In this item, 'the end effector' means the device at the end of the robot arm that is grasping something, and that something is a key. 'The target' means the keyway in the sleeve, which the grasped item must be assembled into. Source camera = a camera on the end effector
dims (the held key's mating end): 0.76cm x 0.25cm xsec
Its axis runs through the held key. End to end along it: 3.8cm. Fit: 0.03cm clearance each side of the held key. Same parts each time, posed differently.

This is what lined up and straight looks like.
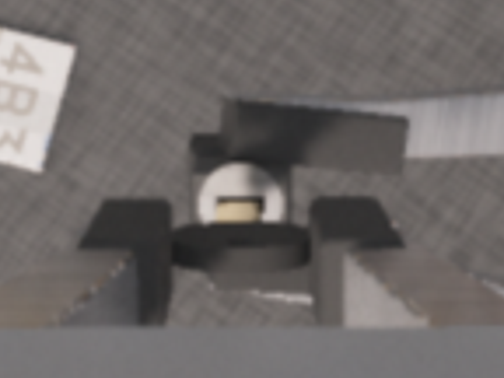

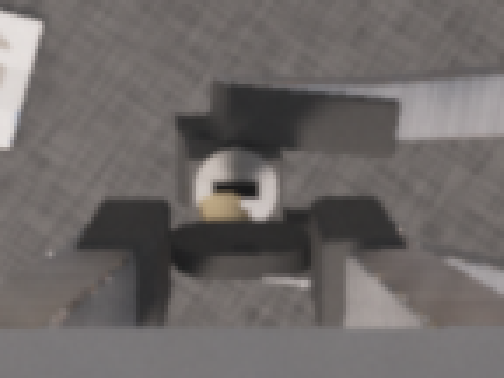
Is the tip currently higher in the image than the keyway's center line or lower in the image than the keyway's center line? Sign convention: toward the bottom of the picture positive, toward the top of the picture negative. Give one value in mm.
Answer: 0.7
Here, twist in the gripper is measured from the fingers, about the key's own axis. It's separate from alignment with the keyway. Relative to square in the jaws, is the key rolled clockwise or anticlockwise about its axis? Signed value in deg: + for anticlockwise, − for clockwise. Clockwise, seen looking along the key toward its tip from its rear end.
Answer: 0
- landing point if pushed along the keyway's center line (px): (219, 194)
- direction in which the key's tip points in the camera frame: [-0.10, -0.29, 0.95]

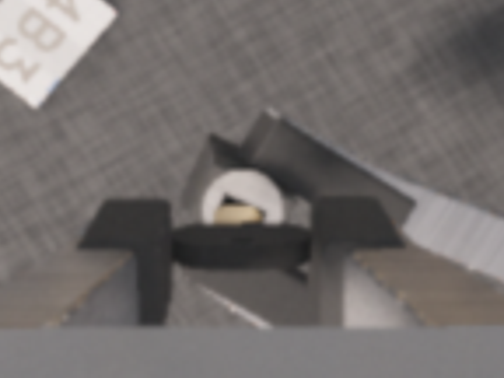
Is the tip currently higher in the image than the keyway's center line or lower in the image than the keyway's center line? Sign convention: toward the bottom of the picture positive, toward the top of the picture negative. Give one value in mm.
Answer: -1.3
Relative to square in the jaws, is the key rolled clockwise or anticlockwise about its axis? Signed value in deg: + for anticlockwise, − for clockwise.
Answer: 0
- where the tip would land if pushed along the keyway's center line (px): (236, 202)
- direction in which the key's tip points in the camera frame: [0.00, -0.20, 0.98]

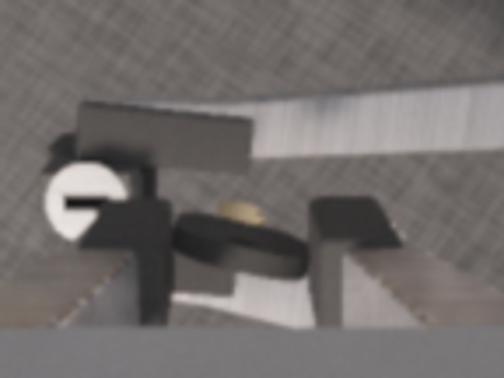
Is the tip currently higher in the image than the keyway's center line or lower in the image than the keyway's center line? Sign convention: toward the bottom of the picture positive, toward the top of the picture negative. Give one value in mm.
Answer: -1.0
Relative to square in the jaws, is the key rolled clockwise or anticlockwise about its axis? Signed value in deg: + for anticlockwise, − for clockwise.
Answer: -14
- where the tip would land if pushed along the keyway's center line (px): (240, 197)
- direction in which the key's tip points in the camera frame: [0.01, -0.22, 0.97]

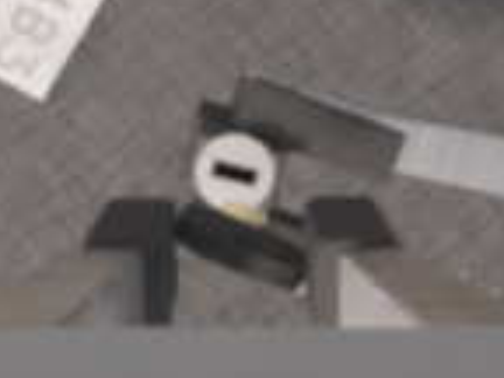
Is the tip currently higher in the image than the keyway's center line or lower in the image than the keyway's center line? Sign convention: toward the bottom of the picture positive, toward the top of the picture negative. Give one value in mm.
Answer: 3.0
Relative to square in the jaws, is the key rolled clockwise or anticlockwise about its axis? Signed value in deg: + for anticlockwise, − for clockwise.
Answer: -23
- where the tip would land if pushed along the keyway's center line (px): (246, 190)
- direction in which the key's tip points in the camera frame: [0.04, -0.22, 0.97]

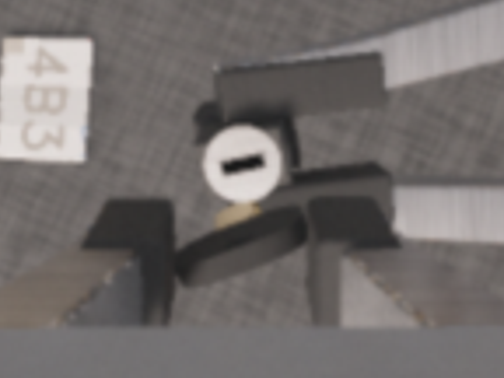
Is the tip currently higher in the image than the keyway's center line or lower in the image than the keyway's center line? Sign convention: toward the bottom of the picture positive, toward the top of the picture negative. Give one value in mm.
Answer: 2.1
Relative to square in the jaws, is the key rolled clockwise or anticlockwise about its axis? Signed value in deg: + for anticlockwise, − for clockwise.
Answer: 21
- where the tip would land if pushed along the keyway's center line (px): (246, 175)
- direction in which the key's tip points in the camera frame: [0.01, -0.22, 0.97]

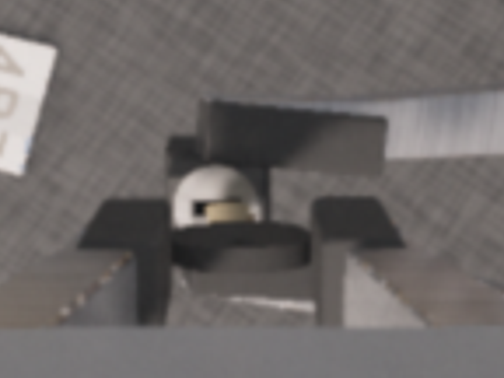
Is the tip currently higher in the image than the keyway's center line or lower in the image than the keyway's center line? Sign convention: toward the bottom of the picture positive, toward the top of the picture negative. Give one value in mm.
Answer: 0.2
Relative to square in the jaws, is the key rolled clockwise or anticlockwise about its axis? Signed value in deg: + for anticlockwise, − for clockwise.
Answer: 0
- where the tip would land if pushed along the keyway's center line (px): (229, 209)
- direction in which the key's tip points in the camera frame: [-0.05, -0.22, 0.97]

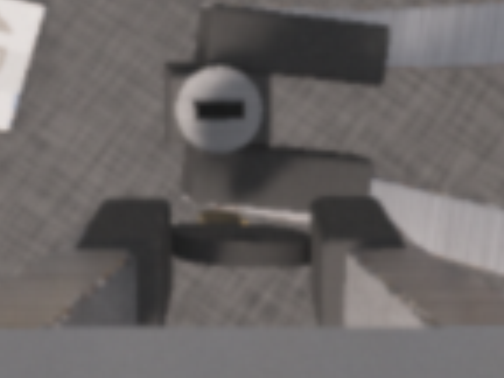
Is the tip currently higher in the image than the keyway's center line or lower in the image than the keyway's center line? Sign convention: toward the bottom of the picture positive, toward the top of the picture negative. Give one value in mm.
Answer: 17.2
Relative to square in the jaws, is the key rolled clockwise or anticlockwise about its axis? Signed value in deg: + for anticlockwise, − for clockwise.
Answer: -4
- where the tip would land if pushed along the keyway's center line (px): (218, 216)
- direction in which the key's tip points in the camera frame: [-0.11, -0.17, 0.98]
